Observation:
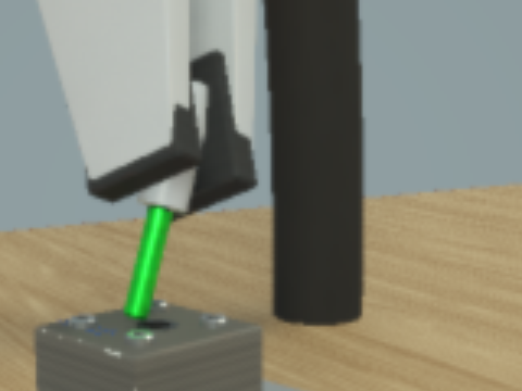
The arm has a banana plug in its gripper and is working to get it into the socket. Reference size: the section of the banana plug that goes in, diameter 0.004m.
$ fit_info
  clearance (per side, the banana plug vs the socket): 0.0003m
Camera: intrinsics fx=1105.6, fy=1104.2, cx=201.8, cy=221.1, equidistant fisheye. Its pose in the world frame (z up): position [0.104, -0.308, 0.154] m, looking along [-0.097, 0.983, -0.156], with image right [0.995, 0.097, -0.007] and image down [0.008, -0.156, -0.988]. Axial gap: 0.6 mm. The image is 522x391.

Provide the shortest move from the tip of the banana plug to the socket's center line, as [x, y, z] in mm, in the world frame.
[3.6, -1.4, 0.0]

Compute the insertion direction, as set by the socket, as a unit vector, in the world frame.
[0.00, 0.00, -1.00]

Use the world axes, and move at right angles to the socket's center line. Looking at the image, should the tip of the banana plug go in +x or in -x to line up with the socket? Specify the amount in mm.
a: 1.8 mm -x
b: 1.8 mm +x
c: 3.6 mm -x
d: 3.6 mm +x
d

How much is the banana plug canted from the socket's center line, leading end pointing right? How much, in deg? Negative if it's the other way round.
-14

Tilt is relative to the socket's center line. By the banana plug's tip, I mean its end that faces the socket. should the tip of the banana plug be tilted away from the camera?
yes

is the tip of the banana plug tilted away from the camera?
no

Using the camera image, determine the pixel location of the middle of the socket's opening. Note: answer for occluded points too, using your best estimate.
[156, 325]

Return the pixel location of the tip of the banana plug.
[134, 318]

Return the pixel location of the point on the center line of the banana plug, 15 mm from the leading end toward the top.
[157, 225]

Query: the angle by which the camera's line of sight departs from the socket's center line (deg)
76°

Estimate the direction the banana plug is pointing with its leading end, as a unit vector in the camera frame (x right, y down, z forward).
[-0.23, 0.97, -0.09]

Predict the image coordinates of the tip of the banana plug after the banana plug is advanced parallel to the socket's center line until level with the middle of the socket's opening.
[134, 322]
